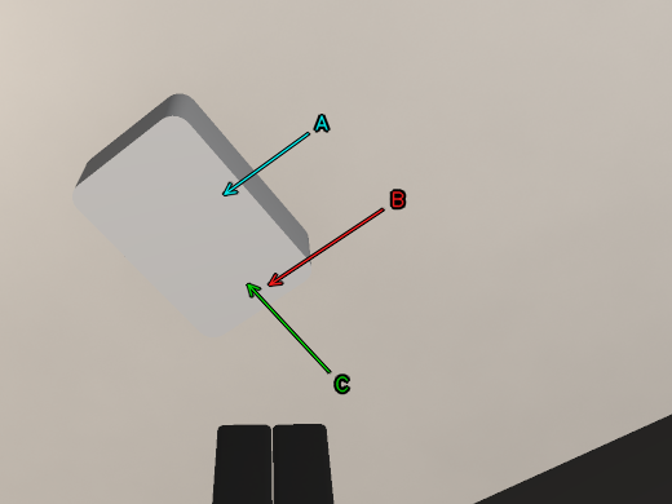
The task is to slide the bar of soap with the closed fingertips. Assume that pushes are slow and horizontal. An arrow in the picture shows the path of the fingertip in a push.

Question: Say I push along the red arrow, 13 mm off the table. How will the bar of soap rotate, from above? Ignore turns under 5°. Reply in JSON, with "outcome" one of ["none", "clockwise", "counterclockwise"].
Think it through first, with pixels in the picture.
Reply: The push goes from (382, 209) to (270, 284).
In the picture, it goes mostly left.
The center of mass is at (197, 220).
The push's line passes below the center of mass.
Pushing left, below the center of mass, turns it clockwise.
Answer: {"outcome": "clockwise"}
